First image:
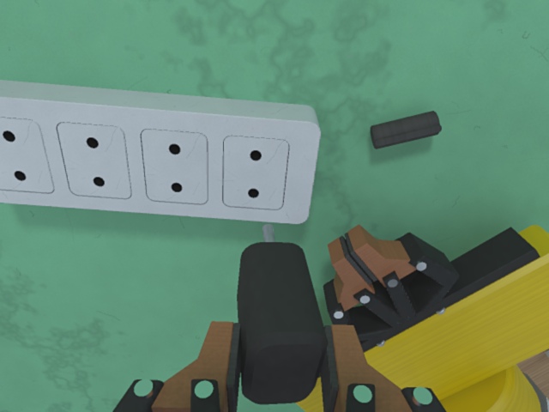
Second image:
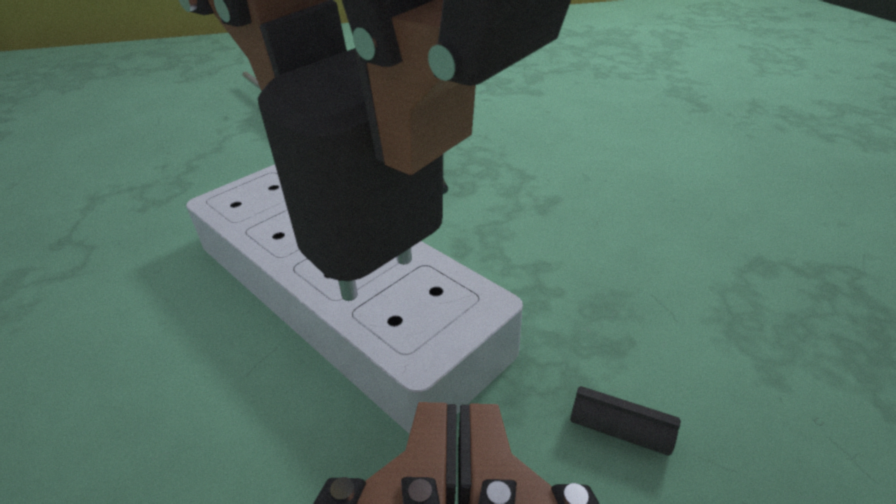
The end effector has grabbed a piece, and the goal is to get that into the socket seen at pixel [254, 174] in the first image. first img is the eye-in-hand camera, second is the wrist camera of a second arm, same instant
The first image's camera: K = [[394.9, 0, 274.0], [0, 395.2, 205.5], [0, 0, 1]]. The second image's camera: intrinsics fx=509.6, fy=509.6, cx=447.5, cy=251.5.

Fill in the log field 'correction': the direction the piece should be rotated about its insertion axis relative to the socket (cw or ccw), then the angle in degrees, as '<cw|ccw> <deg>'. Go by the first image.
ccw 2
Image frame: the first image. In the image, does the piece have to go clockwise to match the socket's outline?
No.
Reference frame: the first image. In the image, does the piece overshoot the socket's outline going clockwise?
Yes.
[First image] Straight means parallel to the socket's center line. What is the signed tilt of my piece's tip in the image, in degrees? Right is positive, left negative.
-7°
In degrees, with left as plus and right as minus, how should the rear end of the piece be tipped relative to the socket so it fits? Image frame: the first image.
+7°
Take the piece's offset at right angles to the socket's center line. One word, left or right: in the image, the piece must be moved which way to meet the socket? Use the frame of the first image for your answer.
left
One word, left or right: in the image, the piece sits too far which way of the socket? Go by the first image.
right
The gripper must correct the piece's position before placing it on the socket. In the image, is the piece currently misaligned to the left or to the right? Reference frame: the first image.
To the right
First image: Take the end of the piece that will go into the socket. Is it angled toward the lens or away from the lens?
Toward the lens
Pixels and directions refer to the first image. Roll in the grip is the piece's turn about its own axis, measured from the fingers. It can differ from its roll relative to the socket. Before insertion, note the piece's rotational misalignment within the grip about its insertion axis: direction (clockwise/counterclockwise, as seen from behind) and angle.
Clockwise, 5°
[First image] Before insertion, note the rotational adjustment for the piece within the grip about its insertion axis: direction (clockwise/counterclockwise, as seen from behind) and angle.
Counterclockwise, 5°
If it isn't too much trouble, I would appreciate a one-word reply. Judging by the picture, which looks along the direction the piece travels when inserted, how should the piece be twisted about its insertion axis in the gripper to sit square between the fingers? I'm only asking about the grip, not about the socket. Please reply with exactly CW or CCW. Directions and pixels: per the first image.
CCW
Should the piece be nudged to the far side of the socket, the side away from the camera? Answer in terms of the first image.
No
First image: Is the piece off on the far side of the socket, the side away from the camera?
Yes
